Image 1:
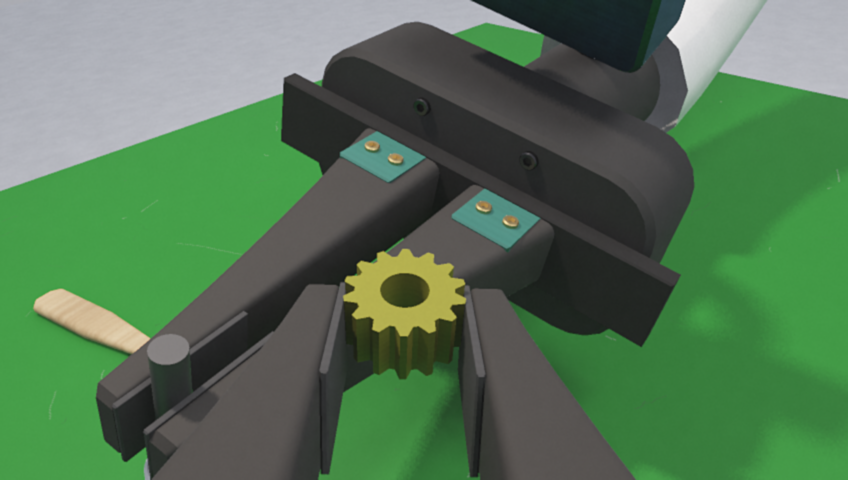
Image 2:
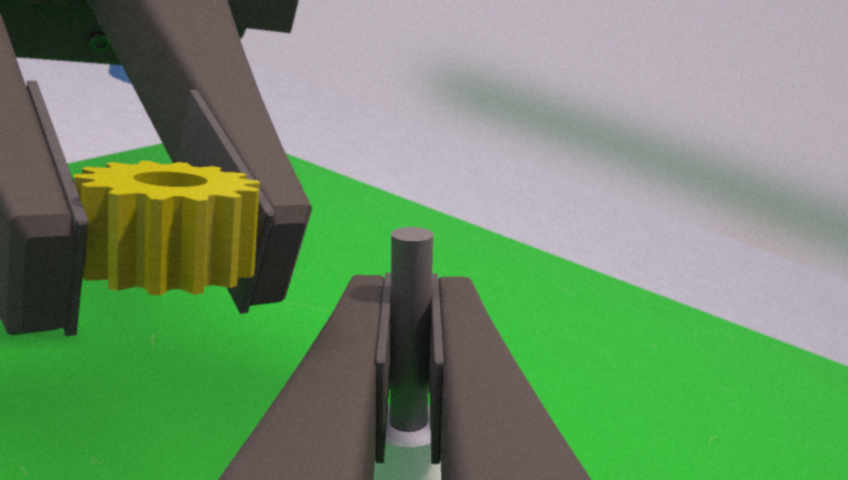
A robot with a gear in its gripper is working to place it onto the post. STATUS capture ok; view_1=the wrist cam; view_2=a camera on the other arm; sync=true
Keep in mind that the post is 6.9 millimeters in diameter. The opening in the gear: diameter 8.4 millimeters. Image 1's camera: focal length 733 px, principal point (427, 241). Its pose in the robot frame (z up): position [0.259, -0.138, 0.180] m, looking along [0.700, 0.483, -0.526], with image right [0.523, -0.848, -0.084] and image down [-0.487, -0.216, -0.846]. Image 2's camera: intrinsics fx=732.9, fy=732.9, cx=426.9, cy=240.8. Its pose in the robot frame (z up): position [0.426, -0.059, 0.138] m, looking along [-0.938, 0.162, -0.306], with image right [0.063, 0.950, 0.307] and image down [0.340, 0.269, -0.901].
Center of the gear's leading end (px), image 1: (403, 333)
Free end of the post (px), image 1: (168, 349)
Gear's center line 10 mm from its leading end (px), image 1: (404, 293)
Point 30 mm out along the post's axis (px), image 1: (155, 213)
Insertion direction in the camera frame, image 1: [-0.16, 0.75, 0.64]
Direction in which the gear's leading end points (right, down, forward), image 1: [-0.04, 0.76, 0.65]
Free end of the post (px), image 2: (412, 233)
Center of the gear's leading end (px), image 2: (168, 265)
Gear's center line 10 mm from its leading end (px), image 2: (170, 185)
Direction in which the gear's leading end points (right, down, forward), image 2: [-0.12, 0.96, 0.27]
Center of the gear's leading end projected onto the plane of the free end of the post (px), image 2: (172, 301)
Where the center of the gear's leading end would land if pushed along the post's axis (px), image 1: (400, 351)

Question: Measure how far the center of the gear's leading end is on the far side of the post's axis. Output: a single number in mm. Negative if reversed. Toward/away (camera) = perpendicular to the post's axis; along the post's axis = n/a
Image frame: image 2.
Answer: -22.4

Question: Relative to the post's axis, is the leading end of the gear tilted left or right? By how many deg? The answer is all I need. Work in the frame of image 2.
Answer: Left, 6°

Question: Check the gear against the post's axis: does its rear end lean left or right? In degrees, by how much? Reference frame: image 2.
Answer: Right, 6°

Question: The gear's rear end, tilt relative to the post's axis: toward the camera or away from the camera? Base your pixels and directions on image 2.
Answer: Away

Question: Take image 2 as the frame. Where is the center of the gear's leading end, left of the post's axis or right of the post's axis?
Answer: Left

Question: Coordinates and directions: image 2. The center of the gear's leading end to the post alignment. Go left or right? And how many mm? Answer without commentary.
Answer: Right, 33.7 mm
